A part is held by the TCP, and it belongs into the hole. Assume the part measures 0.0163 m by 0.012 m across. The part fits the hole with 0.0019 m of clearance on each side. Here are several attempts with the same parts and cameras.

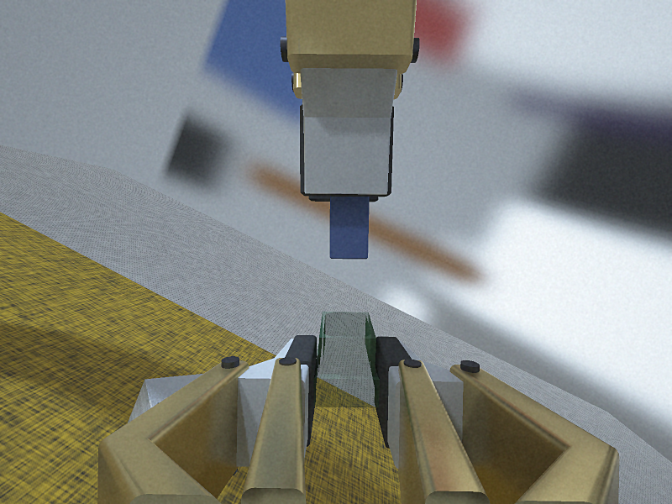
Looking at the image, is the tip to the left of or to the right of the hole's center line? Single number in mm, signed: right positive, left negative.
-0.1
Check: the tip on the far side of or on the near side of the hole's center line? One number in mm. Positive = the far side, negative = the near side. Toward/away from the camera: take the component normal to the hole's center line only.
-2.3
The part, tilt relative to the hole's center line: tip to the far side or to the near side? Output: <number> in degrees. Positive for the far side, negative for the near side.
-3
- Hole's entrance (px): [346, 323]
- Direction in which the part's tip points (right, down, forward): [-0.01, 0.99, 0.11]

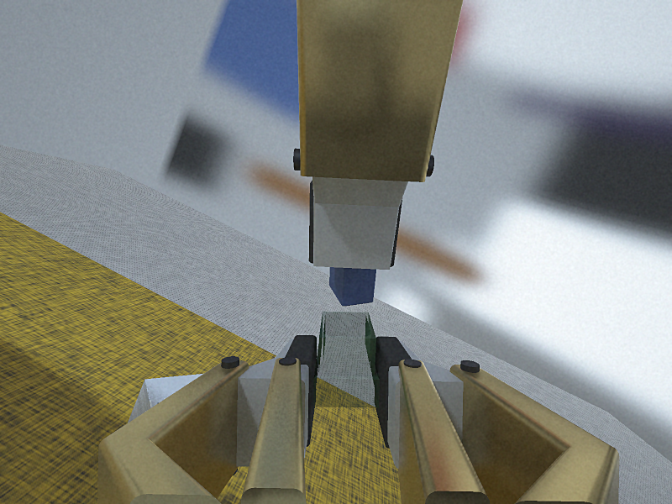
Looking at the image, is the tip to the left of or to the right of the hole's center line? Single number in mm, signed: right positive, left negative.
1.0
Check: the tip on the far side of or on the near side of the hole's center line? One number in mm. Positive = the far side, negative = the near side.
5.8
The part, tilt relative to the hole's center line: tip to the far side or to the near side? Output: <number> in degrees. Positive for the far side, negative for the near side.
11
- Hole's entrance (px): [346, 323]
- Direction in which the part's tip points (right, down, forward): [-0.05, 0.93, 0.36]

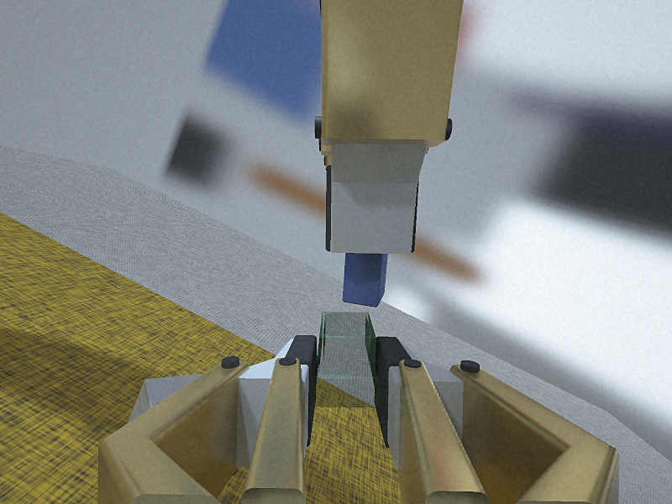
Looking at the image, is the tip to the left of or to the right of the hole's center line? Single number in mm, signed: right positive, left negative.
6.1
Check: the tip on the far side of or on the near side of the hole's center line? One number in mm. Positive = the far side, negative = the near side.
-0.3
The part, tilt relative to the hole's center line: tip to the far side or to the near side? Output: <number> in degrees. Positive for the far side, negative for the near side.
0
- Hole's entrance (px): [346, 323]
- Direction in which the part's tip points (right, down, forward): [-0.06, 0.98, 0.16]

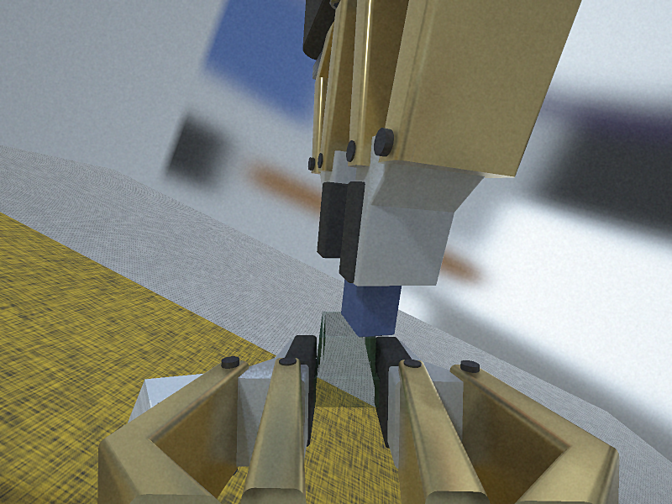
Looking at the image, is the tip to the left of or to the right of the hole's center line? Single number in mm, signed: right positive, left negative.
6.6
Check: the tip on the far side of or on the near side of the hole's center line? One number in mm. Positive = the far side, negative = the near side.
-11.2
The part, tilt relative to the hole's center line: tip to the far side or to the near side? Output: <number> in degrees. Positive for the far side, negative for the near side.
2
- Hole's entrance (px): [346, 323]
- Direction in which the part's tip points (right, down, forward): [-0.10, 0.97, 0.20]

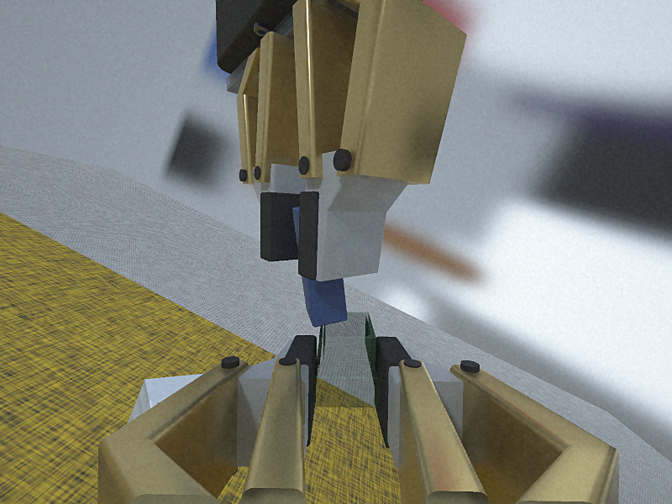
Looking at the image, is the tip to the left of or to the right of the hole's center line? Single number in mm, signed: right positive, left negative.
-7.4
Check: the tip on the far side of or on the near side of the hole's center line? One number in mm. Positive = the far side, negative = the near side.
-0.3
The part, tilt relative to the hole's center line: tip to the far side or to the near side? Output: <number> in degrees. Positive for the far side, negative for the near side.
3
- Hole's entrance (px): [346, 323]
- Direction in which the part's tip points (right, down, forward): [0.11, 0.97, 0.21]

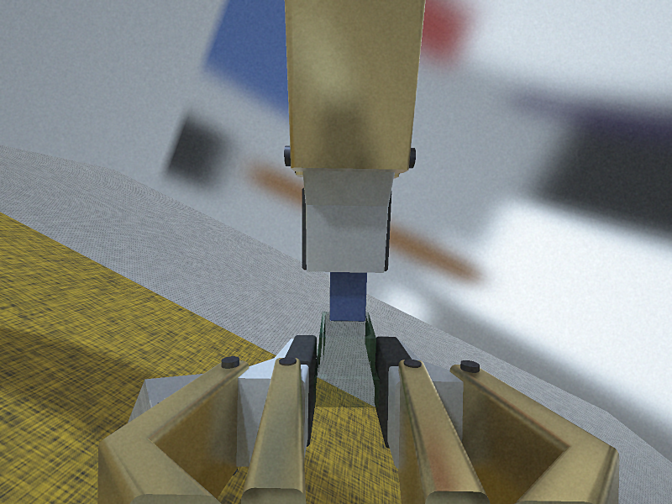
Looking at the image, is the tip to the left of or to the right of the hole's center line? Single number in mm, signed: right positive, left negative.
0.0
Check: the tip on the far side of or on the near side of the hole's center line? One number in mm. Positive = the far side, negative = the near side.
0.0
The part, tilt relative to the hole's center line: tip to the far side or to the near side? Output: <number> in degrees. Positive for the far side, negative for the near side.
0
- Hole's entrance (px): [346, 323]
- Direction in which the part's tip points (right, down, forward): [-0.02, 0.99, 0.16]

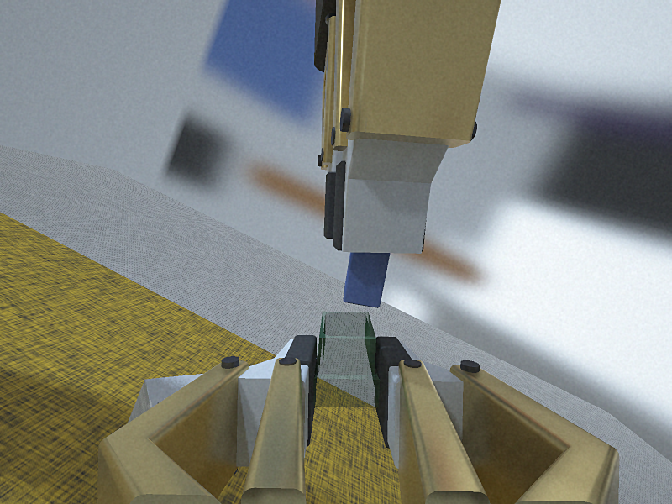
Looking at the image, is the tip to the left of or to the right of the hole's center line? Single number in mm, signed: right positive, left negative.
4.7
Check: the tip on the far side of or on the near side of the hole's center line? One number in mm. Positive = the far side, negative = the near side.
-1.9
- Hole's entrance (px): [346, 323]
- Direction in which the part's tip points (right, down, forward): [-0.16, 0.97, 0.16]

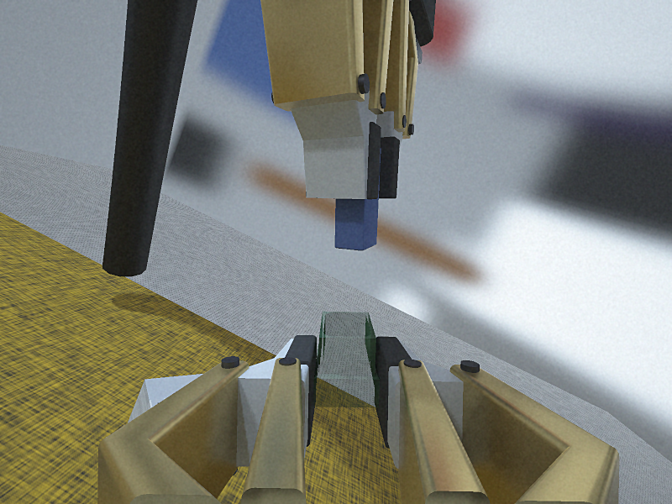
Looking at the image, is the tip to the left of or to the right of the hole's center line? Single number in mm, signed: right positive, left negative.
3.0
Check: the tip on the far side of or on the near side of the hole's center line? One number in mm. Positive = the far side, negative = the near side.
16.9
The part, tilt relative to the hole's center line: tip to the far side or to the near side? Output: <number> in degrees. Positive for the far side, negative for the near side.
2
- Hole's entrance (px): [346, 323]
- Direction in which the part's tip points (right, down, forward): [-0.02, 0.98, 0.20]
